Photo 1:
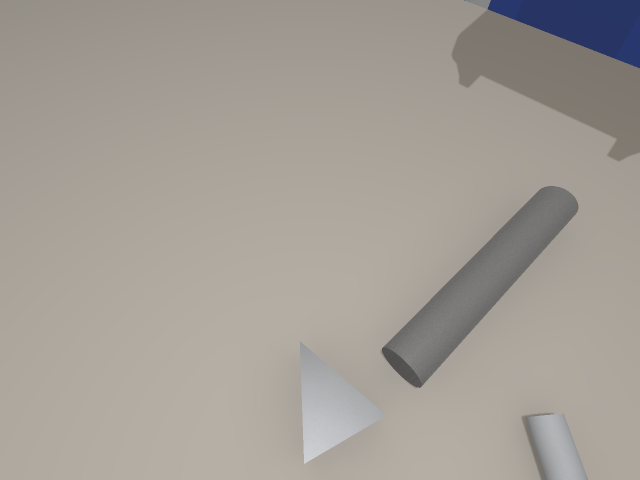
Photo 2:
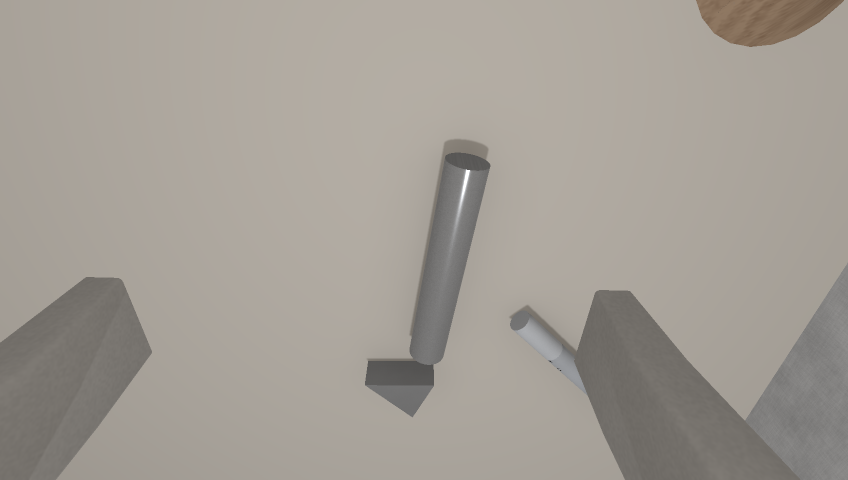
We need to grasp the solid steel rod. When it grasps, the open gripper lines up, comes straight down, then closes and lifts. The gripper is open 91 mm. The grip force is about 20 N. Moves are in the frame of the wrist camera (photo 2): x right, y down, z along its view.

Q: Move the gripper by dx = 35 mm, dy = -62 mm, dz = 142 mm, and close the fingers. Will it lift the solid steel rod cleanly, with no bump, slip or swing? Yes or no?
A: No

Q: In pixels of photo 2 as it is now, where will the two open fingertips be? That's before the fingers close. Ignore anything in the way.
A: (381, 153) and (551, 159)

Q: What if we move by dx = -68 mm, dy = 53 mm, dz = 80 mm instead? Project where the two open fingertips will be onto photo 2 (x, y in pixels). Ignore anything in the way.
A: (102, 416) and (336, 420)

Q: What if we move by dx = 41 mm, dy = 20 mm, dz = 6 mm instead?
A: (344, 406) and (755, 414)

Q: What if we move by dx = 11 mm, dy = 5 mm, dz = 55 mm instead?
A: (281, 303) and (555, 309)
